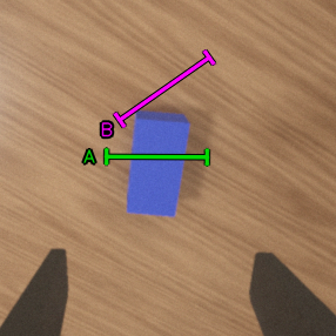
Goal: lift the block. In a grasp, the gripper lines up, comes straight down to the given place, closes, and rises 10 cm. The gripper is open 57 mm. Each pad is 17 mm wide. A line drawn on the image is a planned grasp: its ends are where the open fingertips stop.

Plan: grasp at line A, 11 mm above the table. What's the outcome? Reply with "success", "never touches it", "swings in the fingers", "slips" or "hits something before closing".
success
